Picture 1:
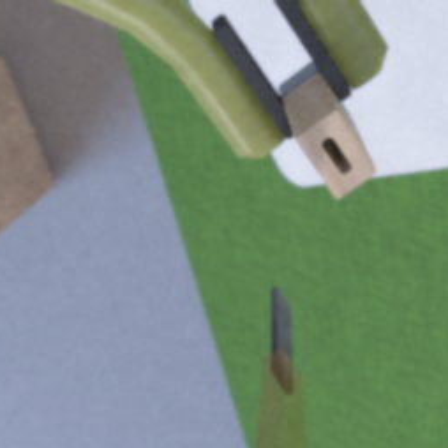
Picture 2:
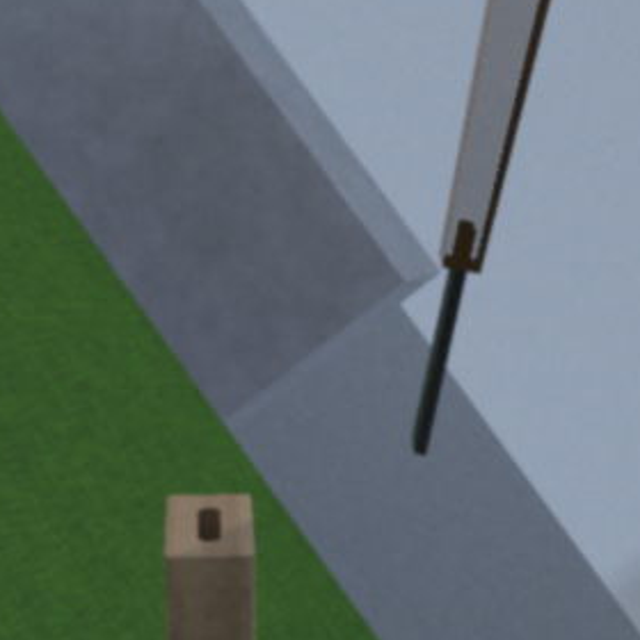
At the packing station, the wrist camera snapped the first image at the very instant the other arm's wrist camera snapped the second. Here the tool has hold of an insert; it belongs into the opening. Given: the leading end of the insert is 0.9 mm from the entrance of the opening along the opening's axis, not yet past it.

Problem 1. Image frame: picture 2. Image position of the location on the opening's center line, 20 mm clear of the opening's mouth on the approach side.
(206, 271)
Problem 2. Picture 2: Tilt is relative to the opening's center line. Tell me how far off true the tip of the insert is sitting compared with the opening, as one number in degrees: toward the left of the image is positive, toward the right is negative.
9°
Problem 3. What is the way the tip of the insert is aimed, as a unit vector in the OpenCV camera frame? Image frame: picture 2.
[-0.14, 0.91, 0.39]
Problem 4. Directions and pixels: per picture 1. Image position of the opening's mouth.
(336, 155)
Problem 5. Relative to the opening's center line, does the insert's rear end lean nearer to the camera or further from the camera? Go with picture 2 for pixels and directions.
further
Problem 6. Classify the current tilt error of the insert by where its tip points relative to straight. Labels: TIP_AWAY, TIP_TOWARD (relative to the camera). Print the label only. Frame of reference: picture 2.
TIP_TOWARD
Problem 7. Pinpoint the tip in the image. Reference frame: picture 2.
(419, 445)
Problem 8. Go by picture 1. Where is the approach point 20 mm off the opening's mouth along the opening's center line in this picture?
(361, 216)
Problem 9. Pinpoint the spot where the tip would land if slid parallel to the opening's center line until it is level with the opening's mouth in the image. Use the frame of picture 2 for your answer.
(418, 454)
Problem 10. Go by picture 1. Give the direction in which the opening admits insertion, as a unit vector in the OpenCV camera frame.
[-0.07, -0.60, 0.80]
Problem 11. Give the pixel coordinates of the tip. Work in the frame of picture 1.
(281, 298)
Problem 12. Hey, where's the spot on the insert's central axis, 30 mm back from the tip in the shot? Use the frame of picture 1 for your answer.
(283, 439)
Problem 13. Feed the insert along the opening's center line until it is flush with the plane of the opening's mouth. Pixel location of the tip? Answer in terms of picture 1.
(280, 296)
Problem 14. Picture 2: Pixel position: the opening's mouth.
(209, 524)
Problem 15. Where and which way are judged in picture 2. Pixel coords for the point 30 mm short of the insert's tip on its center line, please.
(500, 76)
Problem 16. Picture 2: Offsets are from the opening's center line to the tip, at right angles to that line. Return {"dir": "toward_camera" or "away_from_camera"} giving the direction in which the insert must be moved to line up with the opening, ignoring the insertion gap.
{"dir": "toward_camera"}
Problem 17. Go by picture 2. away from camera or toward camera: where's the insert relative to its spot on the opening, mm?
away from camera, 14.0 mm
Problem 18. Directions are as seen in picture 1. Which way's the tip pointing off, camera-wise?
Toward the camera.
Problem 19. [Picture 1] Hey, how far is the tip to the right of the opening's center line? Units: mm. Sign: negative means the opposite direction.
-13.1
